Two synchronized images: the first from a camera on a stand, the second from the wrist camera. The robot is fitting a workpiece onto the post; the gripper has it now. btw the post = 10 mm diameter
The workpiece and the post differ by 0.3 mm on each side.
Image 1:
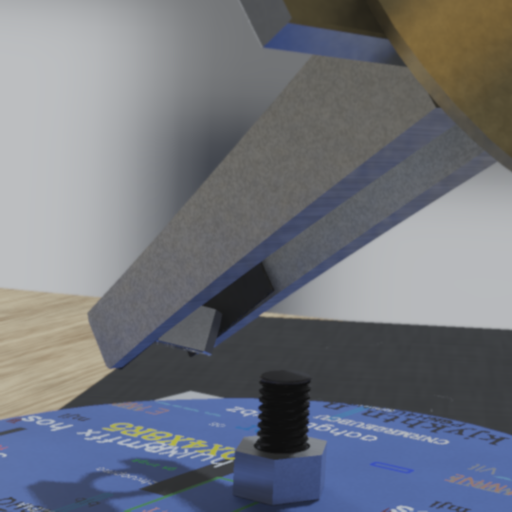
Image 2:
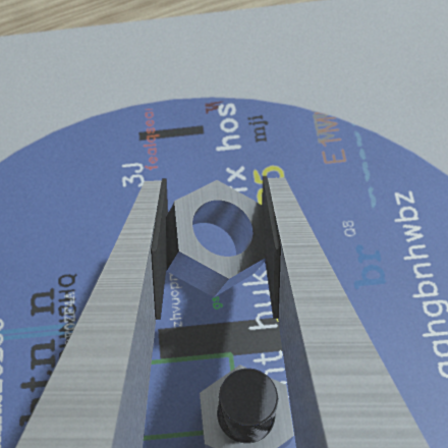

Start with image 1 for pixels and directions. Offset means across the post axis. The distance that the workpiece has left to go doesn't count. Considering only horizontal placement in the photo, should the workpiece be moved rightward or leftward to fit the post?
It should be moved rightward.
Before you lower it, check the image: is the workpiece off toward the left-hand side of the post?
Yes
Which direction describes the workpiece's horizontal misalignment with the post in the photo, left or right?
Left
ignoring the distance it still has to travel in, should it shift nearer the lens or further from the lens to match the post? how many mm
nearer the lens, 14 mm
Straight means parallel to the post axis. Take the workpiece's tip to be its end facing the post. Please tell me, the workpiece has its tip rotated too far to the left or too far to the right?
Too far to the left.
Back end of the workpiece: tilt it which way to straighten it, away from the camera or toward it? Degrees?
Toward the camera, 13°
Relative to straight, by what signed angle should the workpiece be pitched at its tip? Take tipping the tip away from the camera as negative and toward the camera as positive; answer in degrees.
-13°
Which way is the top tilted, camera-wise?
Away from the camera.
